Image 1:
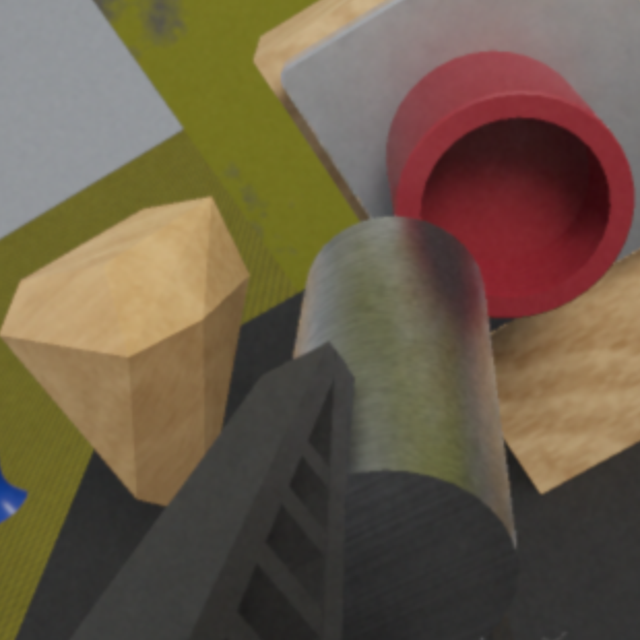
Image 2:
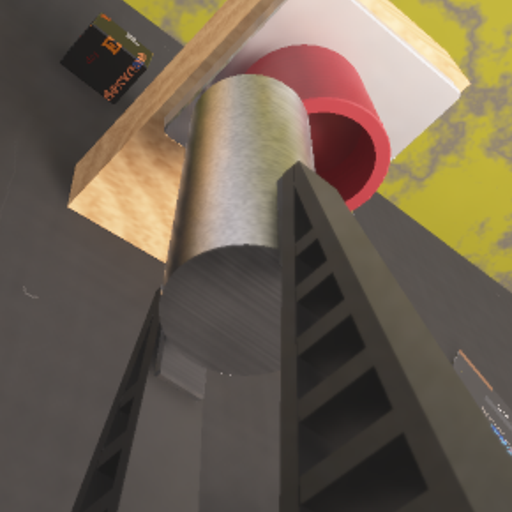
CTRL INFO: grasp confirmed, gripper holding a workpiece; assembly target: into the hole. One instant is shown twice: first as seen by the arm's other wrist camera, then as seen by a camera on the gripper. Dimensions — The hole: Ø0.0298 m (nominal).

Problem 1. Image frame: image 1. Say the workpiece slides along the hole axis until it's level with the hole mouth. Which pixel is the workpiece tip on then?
(393, 284)

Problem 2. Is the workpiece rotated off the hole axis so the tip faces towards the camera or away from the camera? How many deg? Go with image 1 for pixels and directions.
towards, 4 degrees

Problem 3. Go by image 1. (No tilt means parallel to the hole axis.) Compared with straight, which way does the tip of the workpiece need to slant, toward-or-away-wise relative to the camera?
Away from the camera

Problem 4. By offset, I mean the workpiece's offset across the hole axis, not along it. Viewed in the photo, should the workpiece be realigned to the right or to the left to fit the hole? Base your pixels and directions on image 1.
Right

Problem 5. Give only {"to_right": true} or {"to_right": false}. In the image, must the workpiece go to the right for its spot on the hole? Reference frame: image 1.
{"to_right": true}

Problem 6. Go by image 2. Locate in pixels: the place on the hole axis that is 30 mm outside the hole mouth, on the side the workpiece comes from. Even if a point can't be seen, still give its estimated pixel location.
(342, 245)

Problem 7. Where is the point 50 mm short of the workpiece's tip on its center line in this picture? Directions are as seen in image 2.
(246, 277)

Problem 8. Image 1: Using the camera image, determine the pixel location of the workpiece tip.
(395, 297)

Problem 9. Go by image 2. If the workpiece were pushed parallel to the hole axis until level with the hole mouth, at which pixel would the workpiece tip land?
(248, 117)

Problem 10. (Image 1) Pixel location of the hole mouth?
(516, 209)

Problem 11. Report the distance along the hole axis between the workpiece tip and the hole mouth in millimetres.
4.5 mm

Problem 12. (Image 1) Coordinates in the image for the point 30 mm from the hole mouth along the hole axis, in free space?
(553, 290)

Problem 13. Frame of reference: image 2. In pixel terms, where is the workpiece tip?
(249, 127)

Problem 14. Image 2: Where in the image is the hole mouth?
(317, 163)

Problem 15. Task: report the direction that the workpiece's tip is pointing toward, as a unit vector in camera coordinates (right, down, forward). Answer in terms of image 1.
[-0.01, -0.41, 0.91]

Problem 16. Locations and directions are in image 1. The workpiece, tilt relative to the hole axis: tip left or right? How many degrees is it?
right, 5 degrees

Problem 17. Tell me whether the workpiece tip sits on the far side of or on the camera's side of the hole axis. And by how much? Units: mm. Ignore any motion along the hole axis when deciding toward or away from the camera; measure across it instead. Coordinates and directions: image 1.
far side, 6.6 mm

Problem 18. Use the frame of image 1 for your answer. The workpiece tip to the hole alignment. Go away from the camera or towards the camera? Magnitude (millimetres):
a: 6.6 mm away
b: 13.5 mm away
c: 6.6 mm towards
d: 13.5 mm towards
c

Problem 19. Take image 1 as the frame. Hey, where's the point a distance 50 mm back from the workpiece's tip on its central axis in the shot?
(389, 521)

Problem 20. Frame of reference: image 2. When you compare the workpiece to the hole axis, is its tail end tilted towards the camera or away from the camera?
towards
